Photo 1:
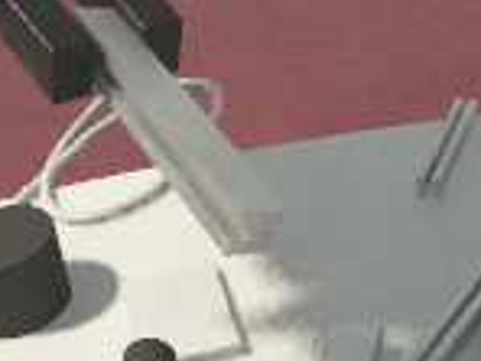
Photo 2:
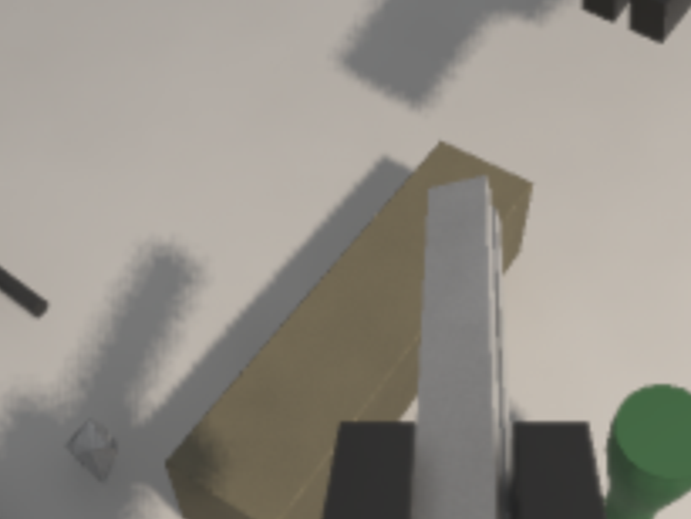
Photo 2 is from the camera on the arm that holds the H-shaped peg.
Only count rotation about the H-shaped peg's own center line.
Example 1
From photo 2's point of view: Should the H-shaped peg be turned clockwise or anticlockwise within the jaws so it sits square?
clockwise
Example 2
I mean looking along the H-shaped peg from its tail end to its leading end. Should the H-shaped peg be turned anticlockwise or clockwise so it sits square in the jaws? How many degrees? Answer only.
15 degrees clockwise
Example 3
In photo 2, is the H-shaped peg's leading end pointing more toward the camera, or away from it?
away
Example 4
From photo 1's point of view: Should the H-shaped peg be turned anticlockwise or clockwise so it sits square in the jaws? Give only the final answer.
anticlockwise
